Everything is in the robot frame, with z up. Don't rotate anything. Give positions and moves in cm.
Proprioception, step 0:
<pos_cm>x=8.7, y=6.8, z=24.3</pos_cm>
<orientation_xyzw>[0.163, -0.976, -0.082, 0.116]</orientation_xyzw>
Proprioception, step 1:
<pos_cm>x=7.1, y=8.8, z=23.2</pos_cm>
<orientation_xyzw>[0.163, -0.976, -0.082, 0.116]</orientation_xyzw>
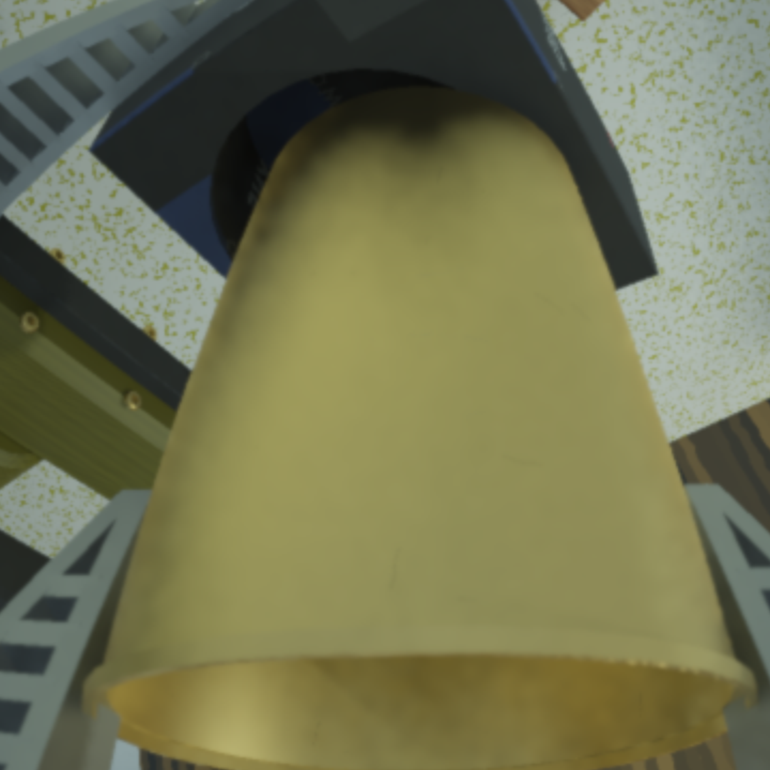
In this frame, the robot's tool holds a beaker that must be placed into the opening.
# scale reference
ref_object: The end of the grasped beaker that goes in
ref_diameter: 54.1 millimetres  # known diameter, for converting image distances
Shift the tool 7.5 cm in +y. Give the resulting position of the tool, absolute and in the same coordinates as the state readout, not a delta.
x=7.1, y=16.3, z=23.2
